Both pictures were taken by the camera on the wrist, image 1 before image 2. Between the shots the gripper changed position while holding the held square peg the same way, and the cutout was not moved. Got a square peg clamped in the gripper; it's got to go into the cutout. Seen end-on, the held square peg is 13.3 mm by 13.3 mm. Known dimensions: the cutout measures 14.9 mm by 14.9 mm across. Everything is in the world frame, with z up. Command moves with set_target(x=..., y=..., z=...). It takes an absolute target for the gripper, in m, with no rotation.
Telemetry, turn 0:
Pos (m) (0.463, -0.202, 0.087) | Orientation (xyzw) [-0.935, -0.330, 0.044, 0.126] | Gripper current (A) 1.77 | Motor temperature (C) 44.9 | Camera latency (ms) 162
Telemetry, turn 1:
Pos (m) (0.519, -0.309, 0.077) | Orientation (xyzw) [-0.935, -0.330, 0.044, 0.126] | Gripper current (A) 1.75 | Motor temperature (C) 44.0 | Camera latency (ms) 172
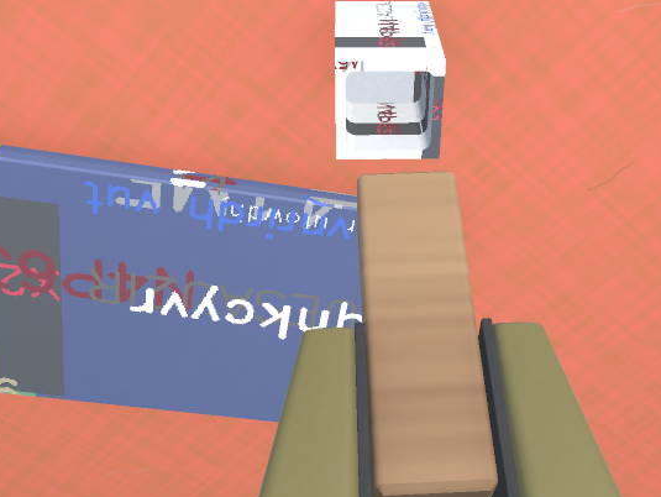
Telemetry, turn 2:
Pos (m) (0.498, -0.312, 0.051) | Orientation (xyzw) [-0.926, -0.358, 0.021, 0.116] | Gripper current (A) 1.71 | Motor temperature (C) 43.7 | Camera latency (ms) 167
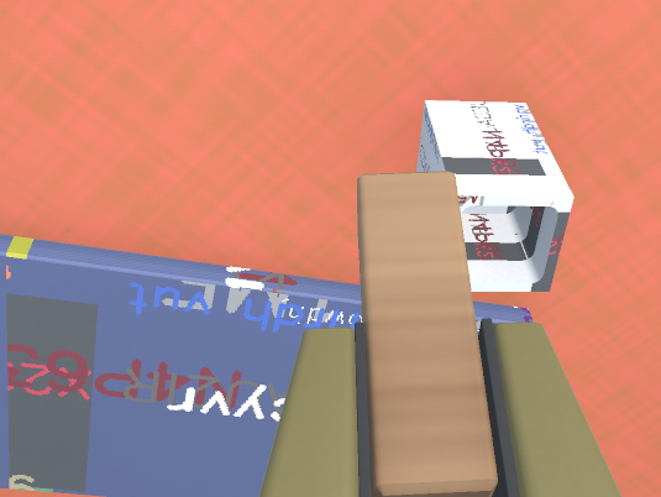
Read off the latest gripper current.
1.71 A
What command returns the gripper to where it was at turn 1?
set_target(x=0.519, y=-0.309, z=0.077)
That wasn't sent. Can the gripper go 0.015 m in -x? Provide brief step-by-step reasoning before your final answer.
Now at (0.498, -0.312, 0.051)
Move by (-0.015, 0.000, 0.000)
x: 0.498 - 0.015 = 0.483
y: -0.312 + 0.000 = -0.312
z: 0.051 + 0.000 = 0.051
Answer: set_target(x=0.483, y=-0.312, z=0.051)
